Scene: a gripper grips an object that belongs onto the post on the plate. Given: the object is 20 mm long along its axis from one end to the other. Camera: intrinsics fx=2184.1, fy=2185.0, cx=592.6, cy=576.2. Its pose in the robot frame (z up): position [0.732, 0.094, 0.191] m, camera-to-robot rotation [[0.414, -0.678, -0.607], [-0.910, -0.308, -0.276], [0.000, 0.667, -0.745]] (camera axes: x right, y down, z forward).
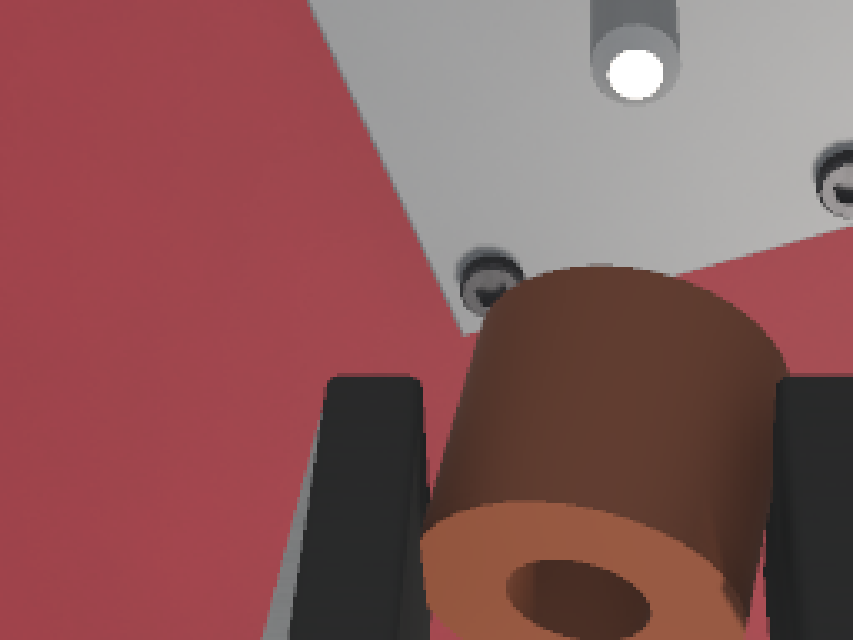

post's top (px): [635, 74]
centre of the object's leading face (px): [634, 369]
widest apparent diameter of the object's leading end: 317 px
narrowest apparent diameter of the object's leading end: 192 px
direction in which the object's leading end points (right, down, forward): [0.20, -0.83, 0.52]
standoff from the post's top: 37.5 mm
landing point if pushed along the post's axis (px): [628, 99]
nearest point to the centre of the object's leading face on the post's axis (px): [643, 342]
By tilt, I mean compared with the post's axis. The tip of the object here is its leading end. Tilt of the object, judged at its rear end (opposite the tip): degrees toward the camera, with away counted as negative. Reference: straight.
-16°
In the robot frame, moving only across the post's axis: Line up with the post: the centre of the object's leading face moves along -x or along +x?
+x
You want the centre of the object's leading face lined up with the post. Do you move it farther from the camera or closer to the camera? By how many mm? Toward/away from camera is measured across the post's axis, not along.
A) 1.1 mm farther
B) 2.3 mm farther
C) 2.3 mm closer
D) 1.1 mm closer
C
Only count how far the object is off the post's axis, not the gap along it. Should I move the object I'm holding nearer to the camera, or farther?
I should move it nearer.
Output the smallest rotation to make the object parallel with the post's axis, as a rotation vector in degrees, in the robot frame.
[4, 19, 0]
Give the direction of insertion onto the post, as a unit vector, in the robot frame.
[0.00, 0.00, -1.00]
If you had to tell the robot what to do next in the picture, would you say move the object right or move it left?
I'd say move it right.
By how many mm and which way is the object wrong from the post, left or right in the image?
0.7 mm left
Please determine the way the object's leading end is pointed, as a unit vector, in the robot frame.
[0.33, -0.07, -0.94]
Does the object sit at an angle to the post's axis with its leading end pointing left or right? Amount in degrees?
right, 12°
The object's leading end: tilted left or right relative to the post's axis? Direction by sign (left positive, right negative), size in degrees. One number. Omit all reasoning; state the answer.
-12
